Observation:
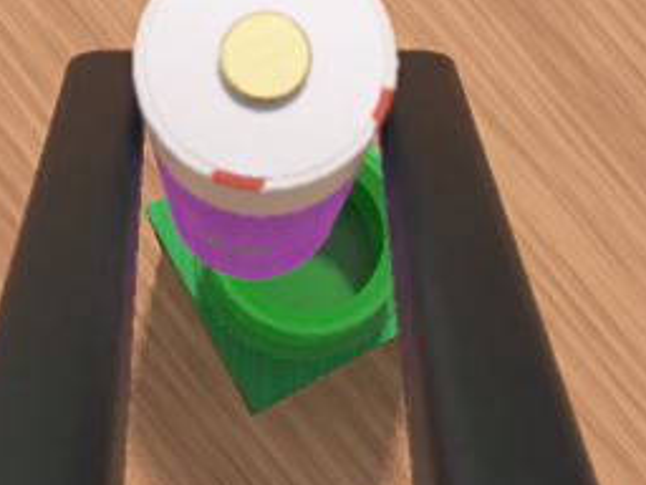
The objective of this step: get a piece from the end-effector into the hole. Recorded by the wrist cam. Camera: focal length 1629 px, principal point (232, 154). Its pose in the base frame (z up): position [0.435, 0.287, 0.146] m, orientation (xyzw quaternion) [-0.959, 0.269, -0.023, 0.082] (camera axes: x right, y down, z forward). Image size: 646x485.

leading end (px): (253, 195)
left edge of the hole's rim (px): (232, 233)
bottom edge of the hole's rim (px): (309, 310)

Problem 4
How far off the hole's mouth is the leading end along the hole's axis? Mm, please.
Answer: Unclear from nearly end-on: roughly 20 to 42 mm. A side view would settle it.
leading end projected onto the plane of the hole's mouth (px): (249, 234)

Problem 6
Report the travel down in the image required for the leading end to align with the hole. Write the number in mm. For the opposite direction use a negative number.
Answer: -0.2

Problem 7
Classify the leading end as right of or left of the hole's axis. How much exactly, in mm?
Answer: left, 7.7 mm

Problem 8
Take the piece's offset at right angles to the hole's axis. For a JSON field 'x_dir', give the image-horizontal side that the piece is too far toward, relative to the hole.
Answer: left

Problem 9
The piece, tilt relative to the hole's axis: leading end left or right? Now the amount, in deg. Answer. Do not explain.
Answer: 0.0°

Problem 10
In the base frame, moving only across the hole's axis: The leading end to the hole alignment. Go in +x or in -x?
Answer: +x

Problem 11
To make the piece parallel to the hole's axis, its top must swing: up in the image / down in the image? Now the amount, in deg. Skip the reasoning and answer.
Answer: 0.0°

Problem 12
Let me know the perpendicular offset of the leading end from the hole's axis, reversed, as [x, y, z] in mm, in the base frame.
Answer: [6.7, -3.9, 0.0]

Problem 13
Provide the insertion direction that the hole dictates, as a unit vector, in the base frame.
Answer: [0.00, 0.00, -1.00]

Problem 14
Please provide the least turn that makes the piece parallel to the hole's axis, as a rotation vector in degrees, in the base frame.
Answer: [0, 0, 0]
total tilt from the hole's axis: 0.0°
